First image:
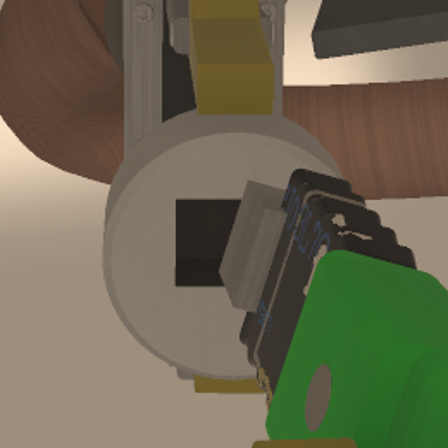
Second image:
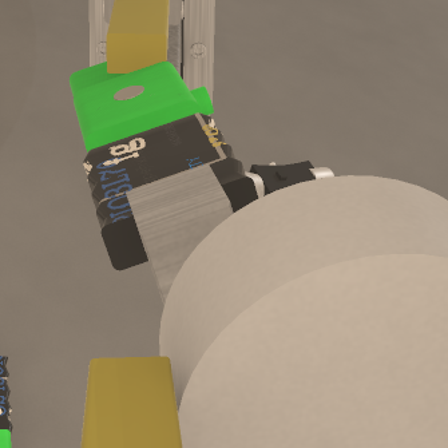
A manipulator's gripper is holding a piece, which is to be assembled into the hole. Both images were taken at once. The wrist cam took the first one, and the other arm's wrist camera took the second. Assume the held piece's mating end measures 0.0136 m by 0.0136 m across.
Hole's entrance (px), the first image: (222, 243)
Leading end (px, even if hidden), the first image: (279, 237)
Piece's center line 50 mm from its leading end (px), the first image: (374, 393)
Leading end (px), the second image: (198, 259)
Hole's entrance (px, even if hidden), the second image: (305, 310)
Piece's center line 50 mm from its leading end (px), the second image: (142, 132)
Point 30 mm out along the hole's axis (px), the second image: (255, 189)
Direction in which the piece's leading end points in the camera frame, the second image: [0.13, 0.28, -0.95]
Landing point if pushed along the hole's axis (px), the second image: (223, 357)
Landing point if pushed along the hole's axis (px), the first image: (263, 185)

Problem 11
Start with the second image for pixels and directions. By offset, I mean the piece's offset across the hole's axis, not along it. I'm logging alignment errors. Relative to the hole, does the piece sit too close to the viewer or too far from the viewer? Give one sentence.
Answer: It sits too far from the viewer.

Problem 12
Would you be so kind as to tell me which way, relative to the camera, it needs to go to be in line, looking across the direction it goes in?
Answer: Toward the camera

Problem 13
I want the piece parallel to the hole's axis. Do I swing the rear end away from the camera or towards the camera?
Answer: Towards

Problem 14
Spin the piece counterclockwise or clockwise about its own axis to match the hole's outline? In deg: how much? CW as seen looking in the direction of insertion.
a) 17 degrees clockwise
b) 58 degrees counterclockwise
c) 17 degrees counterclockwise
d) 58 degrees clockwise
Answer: c

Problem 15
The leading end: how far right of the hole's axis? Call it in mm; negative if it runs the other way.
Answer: -11.1

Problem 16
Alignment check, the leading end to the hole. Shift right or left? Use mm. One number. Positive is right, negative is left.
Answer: +11.1

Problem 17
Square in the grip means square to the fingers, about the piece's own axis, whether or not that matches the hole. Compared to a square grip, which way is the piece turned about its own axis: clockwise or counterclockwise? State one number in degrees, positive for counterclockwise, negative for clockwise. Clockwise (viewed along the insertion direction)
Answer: -17

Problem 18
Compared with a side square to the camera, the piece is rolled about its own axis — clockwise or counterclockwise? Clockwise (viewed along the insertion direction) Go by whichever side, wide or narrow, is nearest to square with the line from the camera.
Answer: Counterclockwise

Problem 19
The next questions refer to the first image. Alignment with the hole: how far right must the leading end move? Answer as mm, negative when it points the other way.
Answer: -8.4
